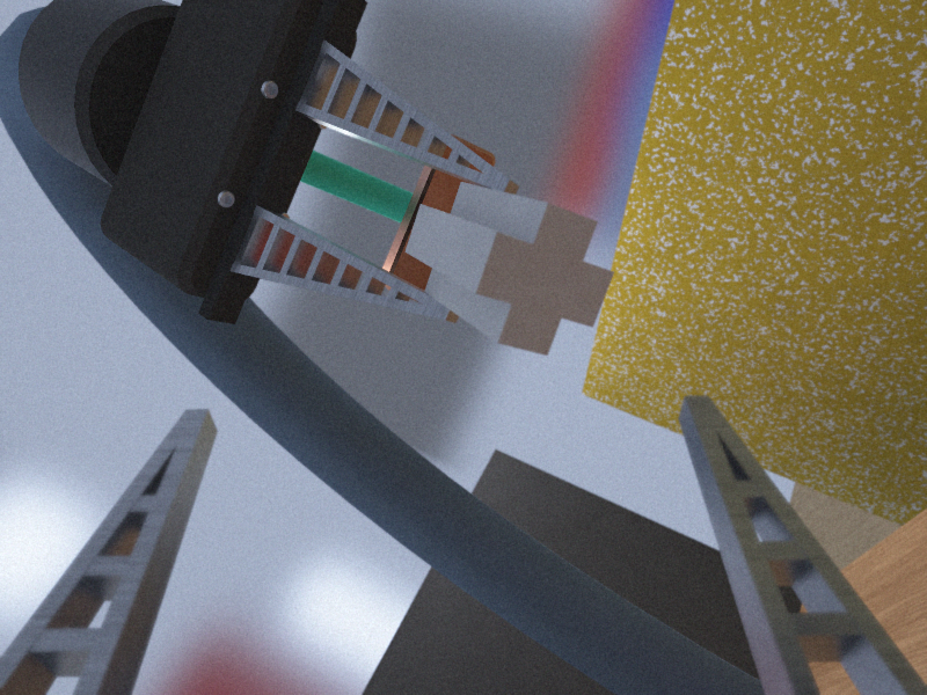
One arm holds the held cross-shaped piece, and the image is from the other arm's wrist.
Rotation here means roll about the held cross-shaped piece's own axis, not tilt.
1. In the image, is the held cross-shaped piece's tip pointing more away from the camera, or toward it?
Toward
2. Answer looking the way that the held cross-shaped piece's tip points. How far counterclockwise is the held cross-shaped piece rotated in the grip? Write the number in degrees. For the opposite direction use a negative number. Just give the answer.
-6.4
